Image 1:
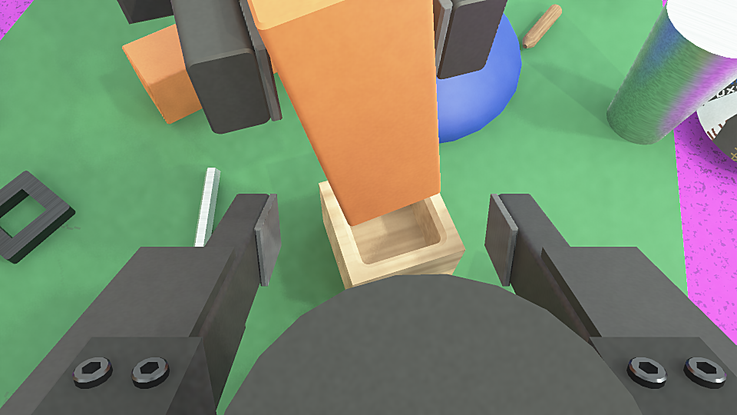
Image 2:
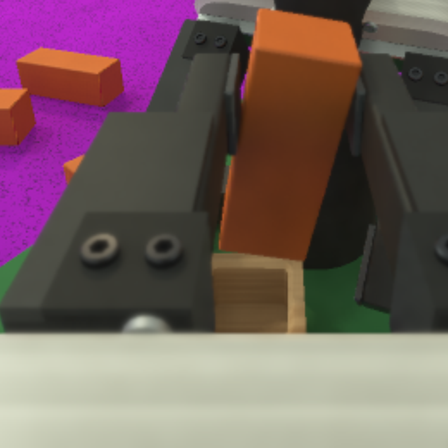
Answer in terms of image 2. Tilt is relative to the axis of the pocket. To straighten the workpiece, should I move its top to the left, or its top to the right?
Top to the left
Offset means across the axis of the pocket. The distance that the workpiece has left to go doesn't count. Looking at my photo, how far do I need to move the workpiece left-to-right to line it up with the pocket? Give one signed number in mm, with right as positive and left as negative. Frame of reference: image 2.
-5 mm
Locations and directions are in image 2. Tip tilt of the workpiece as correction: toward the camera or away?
As correction, the tip should be tilted 3° toward the camera.
